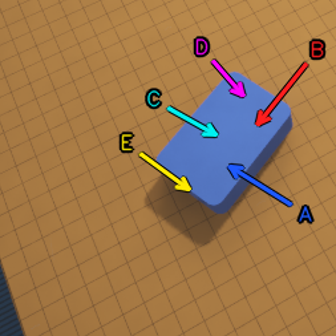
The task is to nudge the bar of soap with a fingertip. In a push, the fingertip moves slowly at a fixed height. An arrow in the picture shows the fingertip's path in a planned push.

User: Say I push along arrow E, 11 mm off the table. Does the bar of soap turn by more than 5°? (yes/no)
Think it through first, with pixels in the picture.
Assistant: The push goes from (141, 154) to (188, 189).
In the picture, it goes mostly right.
The center of mass is at (227, 141).
The push's line passes below the center of mass.
Pushing right, below the center of mass, turns it counterclockwise.
Answer: yes
